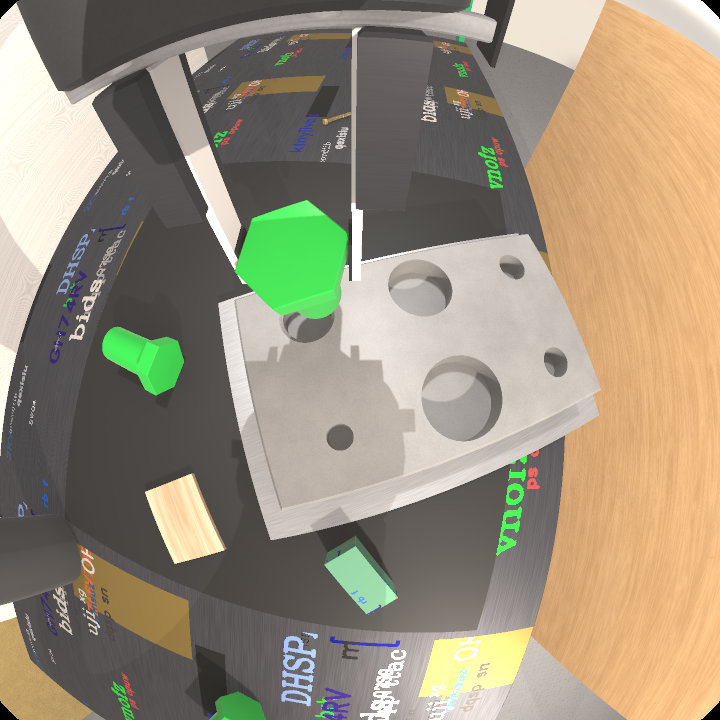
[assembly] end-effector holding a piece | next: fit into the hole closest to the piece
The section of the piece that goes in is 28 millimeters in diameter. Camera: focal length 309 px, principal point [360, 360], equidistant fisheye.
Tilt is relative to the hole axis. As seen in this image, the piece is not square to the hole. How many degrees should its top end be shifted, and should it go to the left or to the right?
5 degrees, to the right

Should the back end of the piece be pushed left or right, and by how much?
Right, 5°

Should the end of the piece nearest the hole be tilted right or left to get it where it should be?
left

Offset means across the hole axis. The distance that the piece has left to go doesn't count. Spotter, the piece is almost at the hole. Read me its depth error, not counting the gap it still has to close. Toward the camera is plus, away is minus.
-4.2 mm

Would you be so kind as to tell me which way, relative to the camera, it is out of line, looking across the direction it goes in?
Away from the camera

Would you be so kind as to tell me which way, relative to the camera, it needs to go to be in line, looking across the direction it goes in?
Toward the camera

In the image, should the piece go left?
Yes

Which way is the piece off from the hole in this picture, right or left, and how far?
Right, 8.7 mm

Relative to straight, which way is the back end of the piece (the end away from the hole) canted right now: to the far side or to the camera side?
Camera side
